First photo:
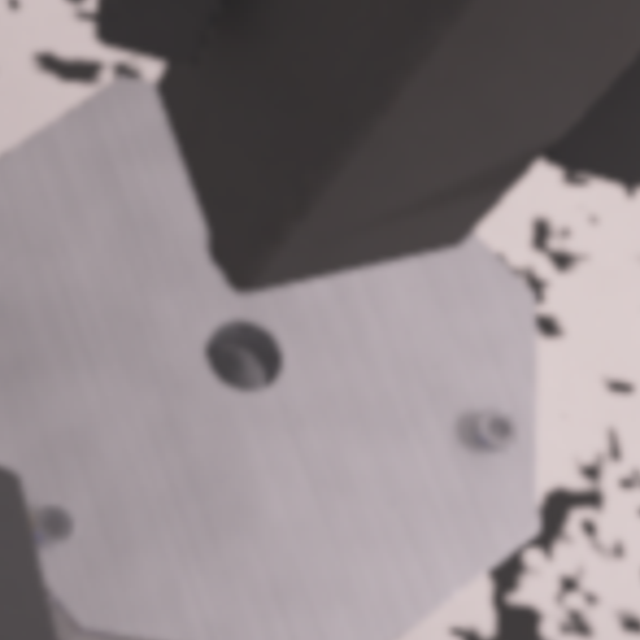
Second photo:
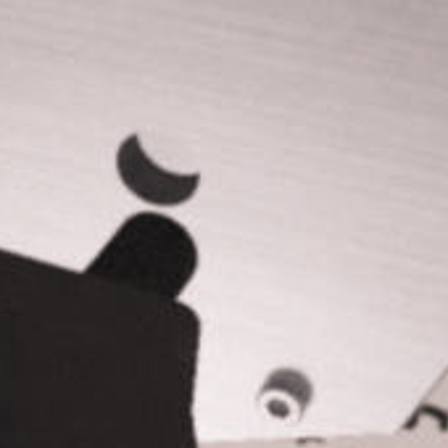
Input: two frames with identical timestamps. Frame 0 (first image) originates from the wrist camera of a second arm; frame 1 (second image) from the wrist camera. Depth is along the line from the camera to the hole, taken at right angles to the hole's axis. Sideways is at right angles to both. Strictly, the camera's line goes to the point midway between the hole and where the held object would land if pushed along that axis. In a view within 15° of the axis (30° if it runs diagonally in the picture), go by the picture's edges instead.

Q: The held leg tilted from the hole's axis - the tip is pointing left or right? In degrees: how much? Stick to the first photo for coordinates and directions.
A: Right, 2 degrees

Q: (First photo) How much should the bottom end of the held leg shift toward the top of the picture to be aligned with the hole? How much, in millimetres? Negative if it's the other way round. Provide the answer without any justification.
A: -5

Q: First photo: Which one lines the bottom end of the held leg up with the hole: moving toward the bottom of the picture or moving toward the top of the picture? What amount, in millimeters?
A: Down, 5 mm

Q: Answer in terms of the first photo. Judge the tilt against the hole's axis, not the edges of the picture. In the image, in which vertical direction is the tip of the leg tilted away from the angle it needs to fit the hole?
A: Up

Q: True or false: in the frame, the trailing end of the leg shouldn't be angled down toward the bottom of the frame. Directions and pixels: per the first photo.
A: True

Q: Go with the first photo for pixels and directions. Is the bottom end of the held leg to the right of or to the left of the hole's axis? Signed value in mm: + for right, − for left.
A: -5

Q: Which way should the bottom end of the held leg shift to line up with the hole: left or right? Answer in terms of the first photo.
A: Right

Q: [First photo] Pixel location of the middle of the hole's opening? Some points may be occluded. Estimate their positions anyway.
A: [244, 355]

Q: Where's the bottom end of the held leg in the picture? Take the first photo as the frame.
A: [242, 247]

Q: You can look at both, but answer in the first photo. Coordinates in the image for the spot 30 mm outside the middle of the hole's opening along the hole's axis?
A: [335, 241]

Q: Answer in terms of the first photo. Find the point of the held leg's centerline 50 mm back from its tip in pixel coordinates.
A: [398, 36]

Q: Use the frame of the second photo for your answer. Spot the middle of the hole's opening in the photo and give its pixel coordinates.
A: [157, 168]

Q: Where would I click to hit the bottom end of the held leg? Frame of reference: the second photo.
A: [158, 249]

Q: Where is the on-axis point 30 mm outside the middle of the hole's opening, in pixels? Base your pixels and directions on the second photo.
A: [43, 344]

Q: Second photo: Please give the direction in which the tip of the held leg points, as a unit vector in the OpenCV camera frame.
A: [0.47, -0.37, 0.80]

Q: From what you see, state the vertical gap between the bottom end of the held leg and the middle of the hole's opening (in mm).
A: 18 mm

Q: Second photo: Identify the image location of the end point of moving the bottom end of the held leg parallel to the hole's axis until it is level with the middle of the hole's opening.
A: [218, 149]

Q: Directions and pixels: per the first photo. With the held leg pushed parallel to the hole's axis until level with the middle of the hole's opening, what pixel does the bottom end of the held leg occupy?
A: [194, 315]

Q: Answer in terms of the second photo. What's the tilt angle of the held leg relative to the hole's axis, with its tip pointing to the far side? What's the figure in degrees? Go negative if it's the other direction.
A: 2
